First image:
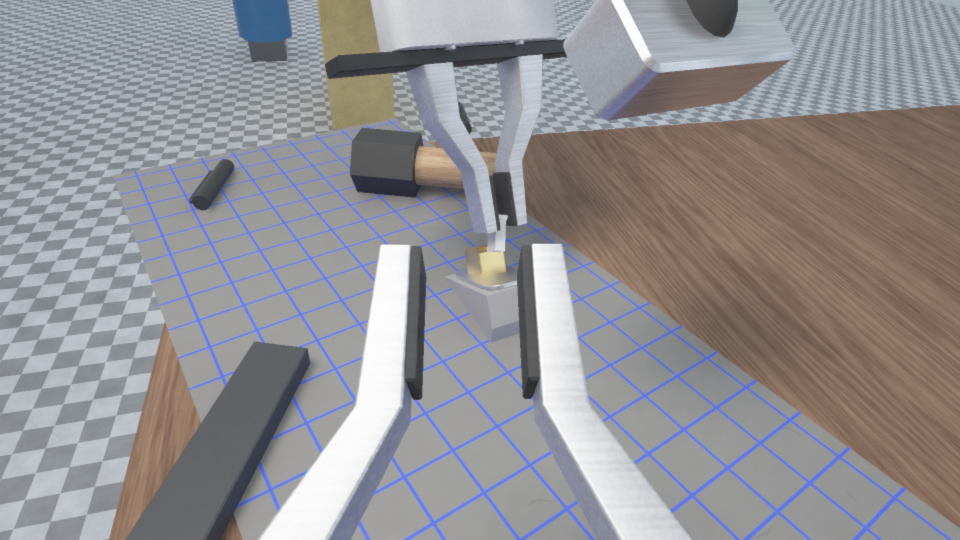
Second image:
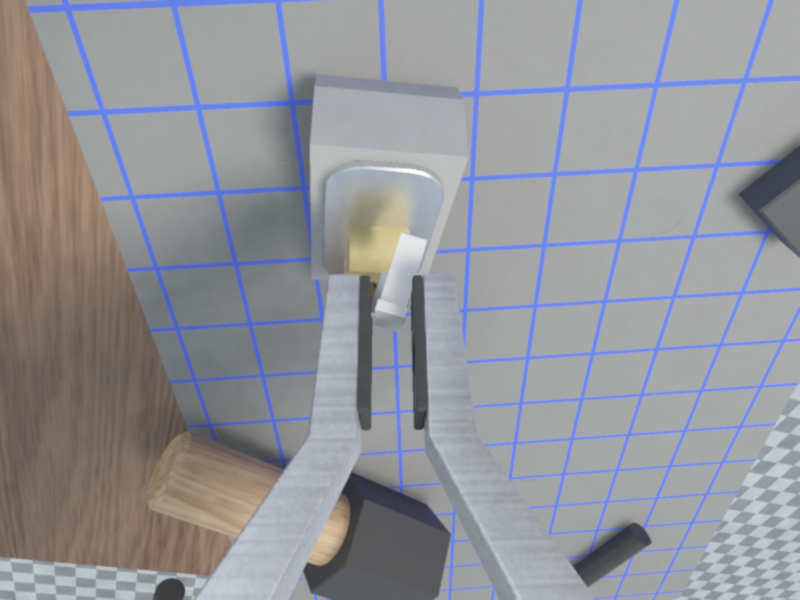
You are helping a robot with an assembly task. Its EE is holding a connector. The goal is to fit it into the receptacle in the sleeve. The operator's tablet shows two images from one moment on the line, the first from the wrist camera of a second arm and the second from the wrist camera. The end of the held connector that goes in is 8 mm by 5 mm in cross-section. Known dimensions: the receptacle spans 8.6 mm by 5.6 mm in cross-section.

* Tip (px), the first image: (495,251)
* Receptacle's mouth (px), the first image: (483,248)
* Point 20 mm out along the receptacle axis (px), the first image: (477,209)
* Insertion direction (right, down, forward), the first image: [0.15, 0.96, 0.24]
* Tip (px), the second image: (412,244)
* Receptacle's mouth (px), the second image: (375,291)
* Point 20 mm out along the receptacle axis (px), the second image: (374,371)
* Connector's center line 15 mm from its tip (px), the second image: (390,314)
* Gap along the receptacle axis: 3 mm
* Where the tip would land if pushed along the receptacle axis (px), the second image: (412,232)
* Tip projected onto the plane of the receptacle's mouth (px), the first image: (496,257)
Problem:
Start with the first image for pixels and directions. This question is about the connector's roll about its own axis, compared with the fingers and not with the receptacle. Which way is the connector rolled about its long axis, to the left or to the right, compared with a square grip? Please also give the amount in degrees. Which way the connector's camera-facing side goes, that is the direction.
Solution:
Left, 4°
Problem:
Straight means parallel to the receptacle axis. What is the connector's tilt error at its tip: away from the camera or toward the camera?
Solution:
The tip is off by 15° toward the camera.
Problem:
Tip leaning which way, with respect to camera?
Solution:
Toward the camera.
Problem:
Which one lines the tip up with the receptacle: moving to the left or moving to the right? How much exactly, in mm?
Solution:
Left, 6 mm
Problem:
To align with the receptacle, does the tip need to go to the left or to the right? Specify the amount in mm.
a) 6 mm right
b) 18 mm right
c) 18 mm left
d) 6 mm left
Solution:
d
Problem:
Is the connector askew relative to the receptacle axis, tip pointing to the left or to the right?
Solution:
Left
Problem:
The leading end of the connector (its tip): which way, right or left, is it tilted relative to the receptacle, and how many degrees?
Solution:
Left, 11°
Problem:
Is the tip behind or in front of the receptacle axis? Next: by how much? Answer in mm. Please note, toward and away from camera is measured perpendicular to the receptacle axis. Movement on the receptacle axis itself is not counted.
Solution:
In front, 25 mm
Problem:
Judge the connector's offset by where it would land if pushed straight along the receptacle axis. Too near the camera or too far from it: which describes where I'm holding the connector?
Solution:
Too near the camera.
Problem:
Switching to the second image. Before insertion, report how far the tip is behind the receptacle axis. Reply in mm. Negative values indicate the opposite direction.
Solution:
-24
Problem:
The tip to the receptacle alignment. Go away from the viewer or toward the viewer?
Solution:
Away
